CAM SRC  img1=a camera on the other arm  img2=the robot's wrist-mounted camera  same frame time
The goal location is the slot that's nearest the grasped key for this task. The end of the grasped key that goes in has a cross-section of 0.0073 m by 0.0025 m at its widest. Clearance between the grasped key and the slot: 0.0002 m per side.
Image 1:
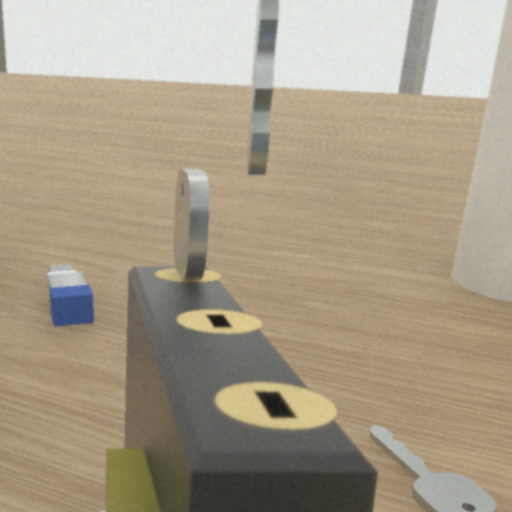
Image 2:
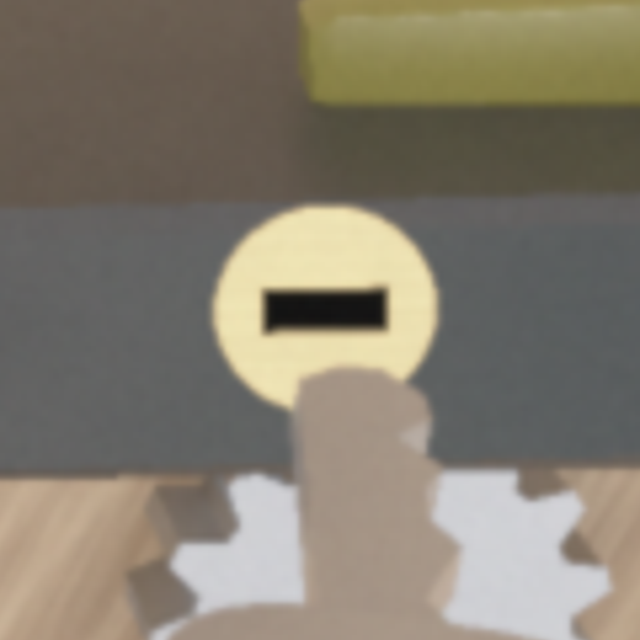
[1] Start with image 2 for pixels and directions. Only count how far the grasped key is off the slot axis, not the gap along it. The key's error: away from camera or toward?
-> Toward the camera.
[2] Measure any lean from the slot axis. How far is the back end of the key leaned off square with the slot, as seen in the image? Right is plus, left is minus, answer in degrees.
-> -2°
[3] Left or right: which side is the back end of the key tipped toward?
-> Left
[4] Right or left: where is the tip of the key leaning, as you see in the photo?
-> right
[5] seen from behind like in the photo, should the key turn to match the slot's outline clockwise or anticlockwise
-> anticlockwise
